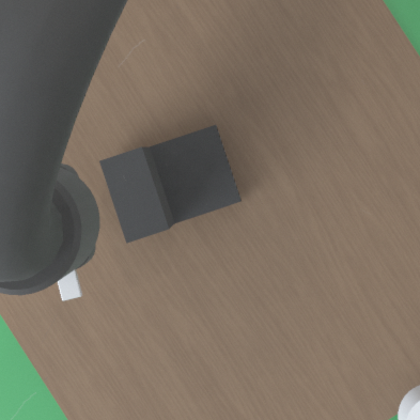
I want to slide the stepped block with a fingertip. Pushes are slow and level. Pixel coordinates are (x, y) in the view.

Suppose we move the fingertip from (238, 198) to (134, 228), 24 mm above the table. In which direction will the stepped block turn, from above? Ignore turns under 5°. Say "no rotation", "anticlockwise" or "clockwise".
clockwise
